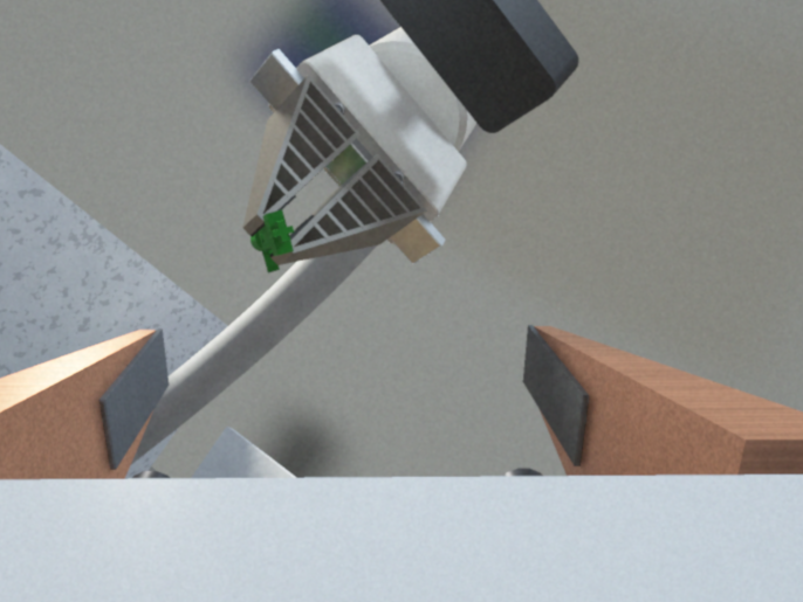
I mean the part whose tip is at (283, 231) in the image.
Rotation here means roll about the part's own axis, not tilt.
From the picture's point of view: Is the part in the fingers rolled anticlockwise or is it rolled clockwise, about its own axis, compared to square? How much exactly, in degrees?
Clockwise, 27.7°
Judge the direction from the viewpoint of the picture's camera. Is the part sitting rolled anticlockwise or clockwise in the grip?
Clockwise
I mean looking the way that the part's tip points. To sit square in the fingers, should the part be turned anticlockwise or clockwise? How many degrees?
Clockwise, 27.7°
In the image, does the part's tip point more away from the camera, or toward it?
Toward
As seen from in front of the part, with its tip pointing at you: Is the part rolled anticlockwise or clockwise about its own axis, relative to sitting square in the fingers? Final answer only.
Clockwise
